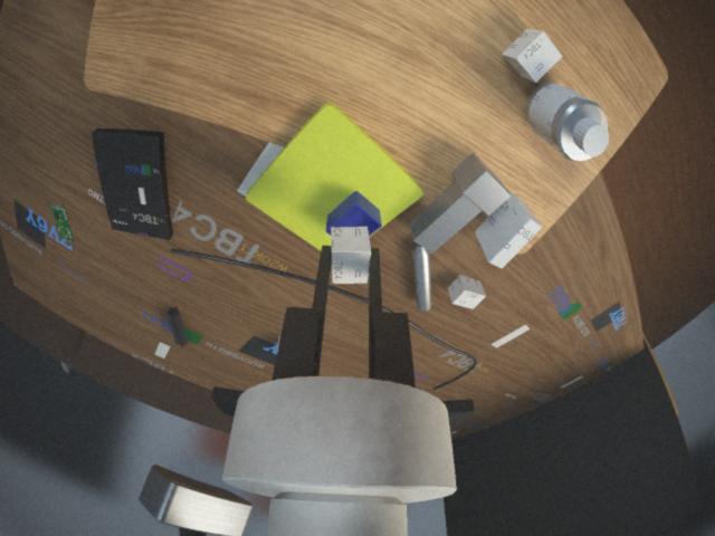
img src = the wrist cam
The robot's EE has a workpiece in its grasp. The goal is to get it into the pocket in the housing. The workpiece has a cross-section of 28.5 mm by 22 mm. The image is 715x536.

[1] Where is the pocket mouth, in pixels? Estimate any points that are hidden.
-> (353, 228)
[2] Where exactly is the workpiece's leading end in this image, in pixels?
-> (348, 243)
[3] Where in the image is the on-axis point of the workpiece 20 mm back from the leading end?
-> (350, 266)
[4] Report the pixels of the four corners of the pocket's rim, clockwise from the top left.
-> (327, 231), (356, 206), (380, 225), (350, 248)
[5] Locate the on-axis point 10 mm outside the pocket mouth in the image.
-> (353, 236)
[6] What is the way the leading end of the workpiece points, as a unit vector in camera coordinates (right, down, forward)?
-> [-0.08, -0.75, 0.66]
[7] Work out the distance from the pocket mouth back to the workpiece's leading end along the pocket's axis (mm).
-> 29 mm
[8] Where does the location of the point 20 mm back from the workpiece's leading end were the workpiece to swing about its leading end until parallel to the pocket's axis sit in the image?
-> (348, 265)
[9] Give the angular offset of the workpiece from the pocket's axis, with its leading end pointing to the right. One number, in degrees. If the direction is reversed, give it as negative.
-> -4
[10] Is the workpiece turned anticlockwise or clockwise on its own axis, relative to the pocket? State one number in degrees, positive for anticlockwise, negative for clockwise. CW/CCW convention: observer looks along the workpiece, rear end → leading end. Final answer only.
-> +42
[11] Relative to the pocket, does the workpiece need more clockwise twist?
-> Yes.
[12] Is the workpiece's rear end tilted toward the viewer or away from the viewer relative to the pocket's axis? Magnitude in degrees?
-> away, 4°
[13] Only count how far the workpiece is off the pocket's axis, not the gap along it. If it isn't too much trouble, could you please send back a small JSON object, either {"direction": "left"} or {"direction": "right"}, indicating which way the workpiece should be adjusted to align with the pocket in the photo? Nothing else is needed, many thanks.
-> {"direction": "right"}
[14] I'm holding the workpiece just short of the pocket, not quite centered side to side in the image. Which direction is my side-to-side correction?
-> Rightward.
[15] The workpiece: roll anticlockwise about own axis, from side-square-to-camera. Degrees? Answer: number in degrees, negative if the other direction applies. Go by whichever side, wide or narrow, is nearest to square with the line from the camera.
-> -6
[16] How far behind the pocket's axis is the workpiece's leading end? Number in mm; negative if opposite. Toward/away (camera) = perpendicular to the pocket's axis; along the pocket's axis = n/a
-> -10
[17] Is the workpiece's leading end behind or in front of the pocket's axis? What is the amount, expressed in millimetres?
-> in front, 10 mm
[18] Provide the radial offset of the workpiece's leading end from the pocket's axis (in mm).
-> 10 mm
